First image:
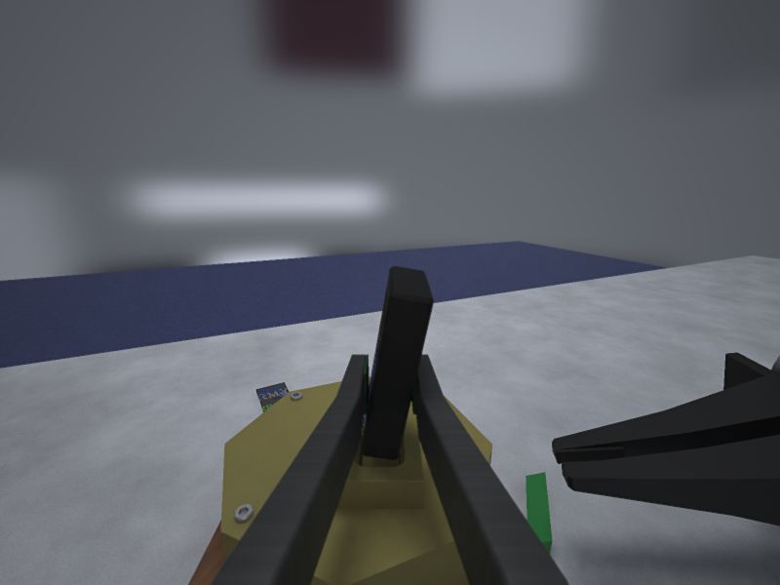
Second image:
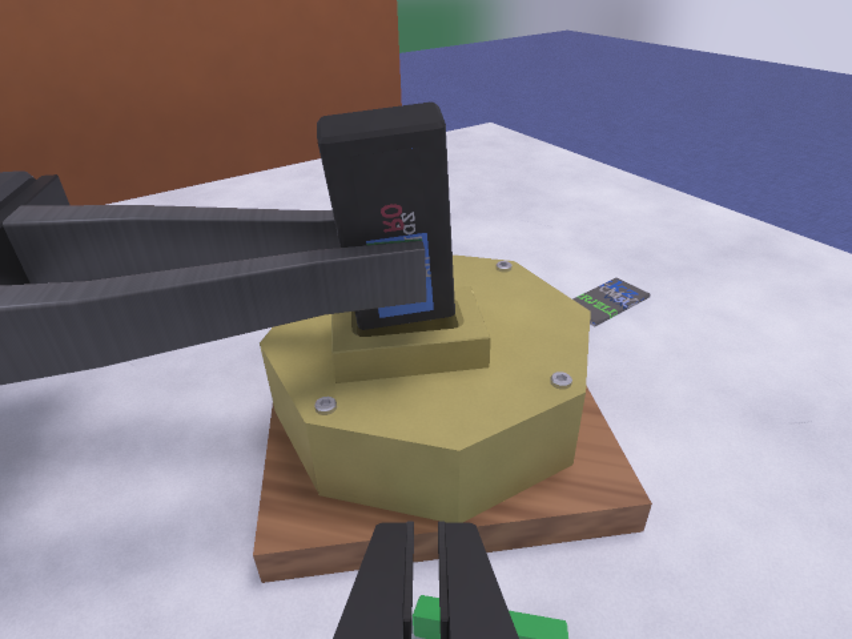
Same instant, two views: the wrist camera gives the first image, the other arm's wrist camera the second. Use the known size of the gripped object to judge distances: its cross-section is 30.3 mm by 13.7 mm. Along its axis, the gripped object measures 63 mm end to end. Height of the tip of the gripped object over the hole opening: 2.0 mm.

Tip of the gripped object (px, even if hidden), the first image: [380, 430]
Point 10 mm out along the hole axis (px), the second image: [405, 289]
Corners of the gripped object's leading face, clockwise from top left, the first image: [368, 404], [394, 408], [395, 460], [363, 456]
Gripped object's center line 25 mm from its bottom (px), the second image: [396, 247]
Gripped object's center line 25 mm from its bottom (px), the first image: [391, 376]
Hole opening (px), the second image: [406, 316]
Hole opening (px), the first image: [380, 433]
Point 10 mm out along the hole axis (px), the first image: [380, 412]
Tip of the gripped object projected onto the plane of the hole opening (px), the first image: [380, 434]
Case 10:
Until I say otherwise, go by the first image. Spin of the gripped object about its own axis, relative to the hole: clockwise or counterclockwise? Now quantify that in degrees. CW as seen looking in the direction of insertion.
0°
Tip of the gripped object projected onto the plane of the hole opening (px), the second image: [405, 316]
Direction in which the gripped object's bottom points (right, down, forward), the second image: [0.07, 0.72, 0.70]
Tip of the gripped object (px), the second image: [405, 310]
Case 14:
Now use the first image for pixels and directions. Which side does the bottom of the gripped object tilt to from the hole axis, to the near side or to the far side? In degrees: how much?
4° to the far side
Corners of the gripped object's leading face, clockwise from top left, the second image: [359, 305], [446, 292], [452, 316], [362, 330]
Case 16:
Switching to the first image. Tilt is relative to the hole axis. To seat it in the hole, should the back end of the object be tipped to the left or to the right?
left
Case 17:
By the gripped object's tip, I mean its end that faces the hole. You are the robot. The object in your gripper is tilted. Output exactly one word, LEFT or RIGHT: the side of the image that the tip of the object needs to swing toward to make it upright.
RIGHT
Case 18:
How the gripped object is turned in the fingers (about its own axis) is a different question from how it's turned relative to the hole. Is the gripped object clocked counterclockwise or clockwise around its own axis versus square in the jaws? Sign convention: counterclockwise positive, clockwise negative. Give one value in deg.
0
